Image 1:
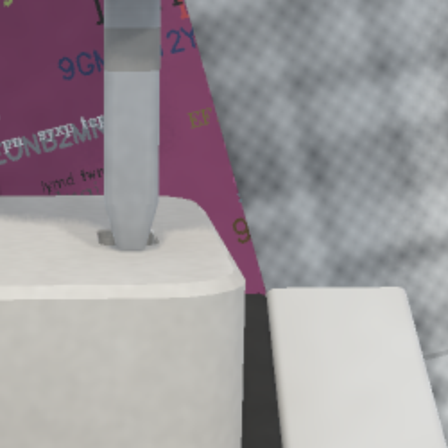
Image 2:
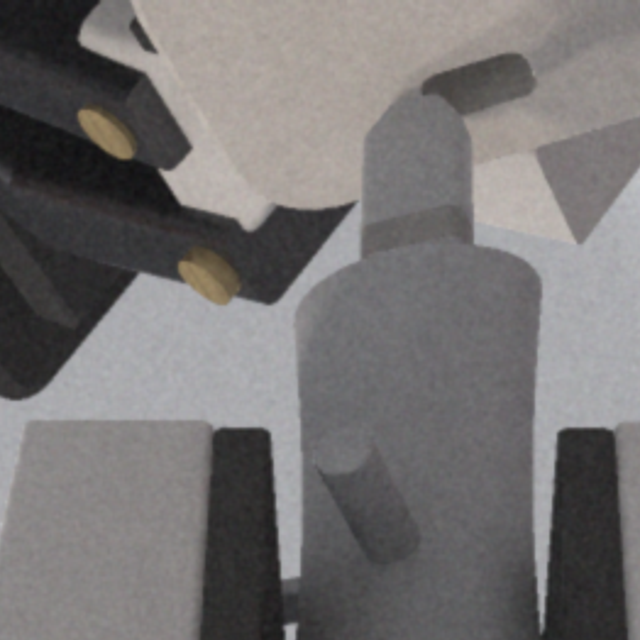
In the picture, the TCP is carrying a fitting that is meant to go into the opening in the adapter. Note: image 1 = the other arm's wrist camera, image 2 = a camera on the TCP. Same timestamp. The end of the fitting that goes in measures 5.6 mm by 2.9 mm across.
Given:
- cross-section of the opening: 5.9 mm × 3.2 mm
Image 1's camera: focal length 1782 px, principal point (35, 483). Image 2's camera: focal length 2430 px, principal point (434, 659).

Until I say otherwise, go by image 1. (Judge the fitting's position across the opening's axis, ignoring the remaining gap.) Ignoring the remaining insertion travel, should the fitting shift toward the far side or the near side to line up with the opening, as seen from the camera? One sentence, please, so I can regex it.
It should shift toward the far side.
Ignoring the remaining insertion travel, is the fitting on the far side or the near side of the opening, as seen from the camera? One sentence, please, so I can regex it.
It is on the near side.
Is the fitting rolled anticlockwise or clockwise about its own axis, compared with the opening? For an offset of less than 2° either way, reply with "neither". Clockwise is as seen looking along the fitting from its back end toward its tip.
Clockwise
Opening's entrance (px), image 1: (126, 236)
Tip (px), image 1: (131, 244)
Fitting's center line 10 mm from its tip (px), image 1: (132, 58)
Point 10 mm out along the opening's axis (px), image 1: (127, 57)
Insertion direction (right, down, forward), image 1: [0.01, 0.96, 0.29]
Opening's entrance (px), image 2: (479, 87)
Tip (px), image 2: (417, 109)
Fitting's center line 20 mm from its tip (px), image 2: (416, 385)
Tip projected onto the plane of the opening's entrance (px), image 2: (417, 107)
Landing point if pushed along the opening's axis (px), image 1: (131, 247)
